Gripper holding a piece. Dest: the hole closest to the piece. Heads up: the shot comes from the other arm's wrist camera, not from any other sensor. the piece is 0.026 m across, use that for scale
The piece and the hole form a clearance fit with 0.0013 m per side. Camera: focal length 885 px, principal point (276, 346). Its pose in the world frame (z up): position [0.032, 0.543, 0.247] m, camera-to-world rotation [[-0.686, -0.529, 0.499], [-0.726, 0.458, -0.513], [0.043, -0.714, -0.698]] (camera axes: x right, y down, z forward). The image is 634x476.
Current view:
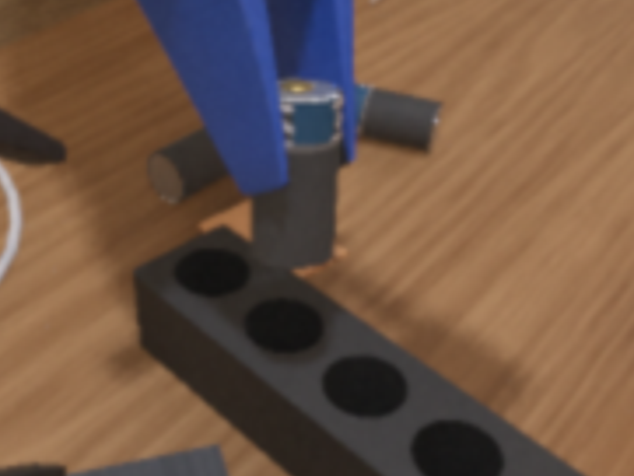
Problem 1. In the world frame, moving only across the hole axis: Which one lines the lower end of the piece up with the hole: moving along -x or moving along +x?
+x
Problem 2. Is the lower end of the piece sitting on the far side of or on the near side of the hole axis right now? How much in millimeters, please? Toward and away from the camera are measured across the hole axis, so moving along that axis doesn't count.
10.3 mm to the near side
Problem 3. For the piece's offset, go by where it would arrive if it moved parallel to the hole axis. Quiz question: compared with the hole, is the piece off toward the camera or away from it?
Toward it
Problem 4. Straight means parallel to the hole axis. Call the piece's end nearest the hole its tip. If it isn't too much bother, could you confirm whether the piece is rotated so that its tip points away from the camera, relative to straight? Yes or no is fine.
No
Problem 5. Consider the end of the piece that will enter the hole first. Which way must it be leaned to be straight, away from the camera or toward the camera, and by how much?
Away from the camera, 15°
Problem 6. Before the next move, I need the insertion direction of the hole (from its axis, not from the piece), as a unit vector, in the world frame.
[0.00, 0.00, -1.00]
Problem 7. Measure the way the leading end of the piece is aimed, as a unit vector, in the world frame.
[-0.21, 0.17, -0.96]
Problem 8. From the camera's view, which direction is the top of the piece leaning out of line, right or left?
Left
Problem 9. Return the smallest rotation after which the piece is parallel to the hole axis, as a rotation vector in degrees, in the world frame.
[-10, -12, 0]
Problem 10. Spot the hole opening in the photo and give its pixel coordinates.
(283, 325)
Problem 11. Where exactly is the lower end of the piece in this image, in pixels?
(292, 253)
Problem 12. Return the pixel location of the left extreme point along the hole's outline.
(243, 322)
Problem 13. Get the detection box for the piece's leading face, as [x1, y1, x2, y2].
[250, 237, 334, 270]
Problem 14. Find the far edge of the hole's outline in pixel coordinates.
(285, 298)
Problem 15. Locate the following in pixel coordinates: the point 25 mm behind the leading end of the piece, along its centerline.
(294, 174)
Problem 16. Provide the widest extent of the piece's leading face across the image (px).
84
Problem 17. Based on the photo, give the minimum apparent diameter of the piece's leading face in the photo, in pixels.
33
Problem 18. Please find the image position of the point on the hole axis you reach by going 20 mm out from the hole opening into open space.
(286, 281)
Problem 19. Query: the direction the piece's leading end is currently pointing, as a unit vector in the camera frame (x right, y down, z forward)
[-0.02, 0.88, 0.48]
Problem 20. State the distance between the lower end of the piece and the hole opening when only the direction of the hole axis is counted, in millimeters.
40.0
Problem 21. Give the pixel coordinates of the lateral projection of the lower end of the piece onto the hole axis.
(290, 232)
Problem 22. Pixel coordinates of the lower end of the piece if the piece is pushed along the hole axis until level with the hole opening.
(285, 345)
